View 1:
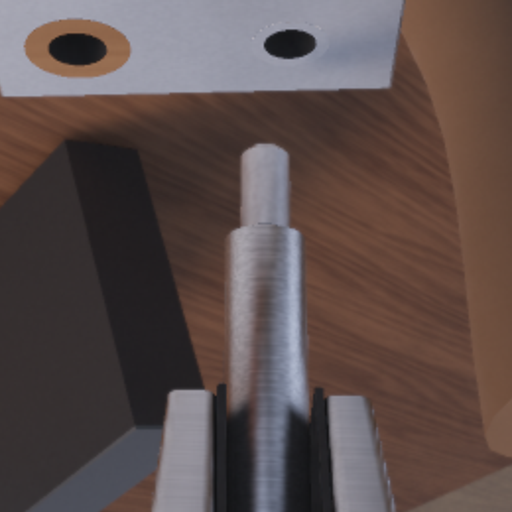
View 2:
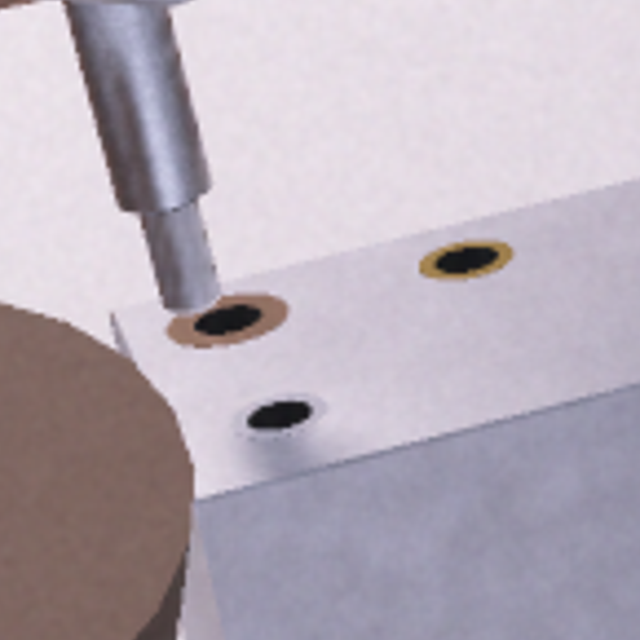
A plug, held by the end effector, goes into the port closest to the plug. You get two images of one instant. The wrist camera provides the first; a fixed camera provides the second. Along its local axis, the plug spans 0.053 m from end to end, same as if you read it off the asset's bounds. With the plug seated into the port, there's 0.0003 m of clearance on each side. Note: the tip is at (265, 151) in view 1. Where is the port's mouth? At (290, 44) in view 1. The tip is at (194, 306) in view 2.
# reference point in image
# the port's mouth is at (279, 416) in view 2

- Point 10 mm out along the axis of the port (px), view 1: (294, 118)
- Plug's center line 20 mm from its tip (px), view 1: (265, 320)
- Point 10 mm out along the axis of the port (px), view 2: (259, 316)
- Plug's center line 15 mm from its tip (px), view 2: (154, 151)
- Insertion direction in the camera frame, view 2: [0.15, 0.87, 0.47]
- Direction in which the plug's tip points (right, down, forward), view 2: [0.20, 0.88, 0.44]
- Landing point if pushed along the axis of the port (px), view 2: (218, 416)
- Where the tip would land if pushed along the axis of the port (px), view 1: (261, 69)
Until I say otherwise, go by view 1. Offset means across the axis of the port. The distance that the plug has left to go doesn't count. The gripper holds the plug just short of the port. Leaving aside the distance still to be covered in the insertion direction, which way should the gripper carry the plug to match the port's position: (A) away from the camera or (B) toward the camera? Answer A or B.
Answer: B
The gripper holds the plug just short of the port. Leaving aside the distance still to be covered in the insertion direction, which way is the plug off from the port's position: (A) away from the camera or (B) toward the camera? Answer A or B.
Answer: A
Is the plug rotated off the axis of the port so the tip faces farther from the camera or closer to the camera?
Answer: Closer
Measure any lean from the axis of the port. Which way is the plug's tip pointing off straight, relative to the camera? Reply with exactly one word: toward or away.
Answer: toward
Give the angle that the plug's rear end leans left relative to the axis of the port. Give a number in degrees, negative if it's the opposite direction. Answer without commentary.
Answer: 2
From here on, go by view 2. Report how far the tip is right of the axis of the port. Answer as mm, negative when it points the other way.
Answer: -5.5
